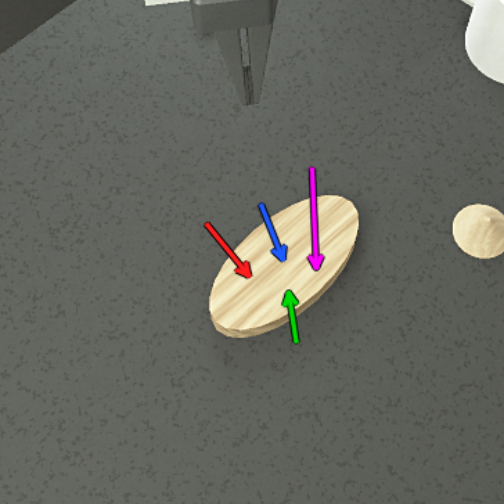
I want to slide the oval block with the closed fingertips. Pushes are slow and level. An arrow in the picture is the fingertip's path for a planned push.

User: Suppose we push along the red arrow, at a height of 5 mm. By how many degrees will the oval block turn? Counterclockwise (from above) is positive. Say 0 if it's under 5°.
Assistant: 16
